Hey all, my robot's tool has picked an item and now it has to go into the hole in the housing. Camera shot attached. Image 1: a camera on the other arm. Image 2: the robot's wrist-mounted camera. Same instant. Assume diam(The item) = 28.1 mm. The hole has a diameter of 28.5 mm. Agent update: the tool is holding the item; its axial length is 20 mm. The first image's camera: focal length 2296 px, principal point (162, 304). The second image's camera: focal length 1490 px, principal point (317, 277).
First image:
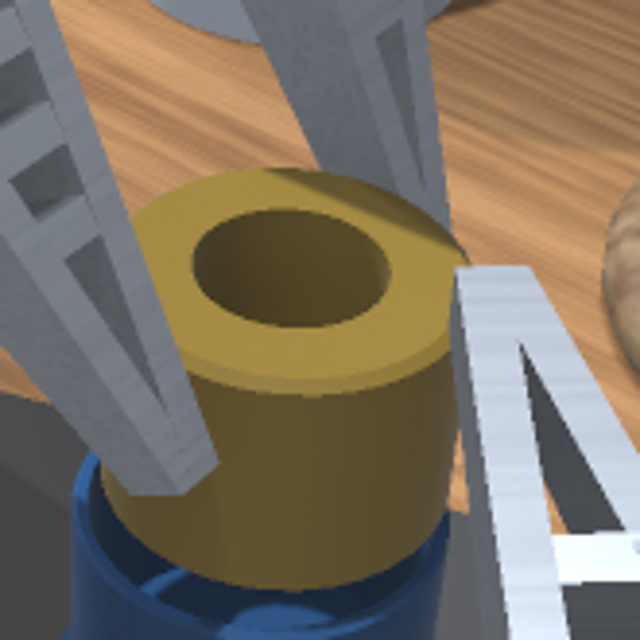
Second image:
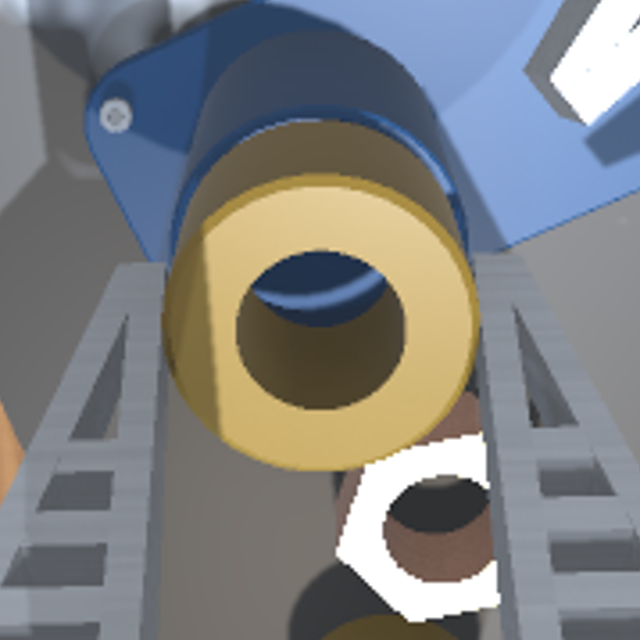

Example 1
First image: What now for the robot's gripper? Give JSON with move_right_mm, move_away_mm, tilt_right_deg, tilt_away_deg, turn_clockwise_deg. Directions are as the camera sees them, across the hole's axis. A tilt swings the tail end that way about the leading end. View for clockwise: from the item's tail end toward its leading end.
{"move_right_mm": -0.9, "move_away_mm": 0.6, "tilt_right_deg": 0, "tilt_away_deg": 0, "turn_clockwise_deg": 0}
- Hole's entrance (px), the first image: (261, 502)
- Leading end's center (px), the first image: (275, 466)
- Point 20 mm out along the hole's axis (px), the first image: (275, 306)
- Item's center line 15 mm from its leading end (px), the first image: (287, 317)
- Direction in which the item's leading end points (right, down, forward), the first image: [-0.03, 0.80, 0.61]
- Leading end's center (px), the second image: (319, 257)
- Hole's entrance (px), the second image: (319, 252)
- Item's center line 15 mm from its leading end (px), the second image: (320, 312)
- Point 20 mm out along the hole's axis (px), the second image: (321, 325)
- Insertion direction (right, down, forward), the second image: [-0.01, -0.34, 0.94]
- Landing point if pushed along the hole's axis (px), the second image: (319, 243)
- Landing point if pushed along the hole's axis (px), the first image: (271, 507)
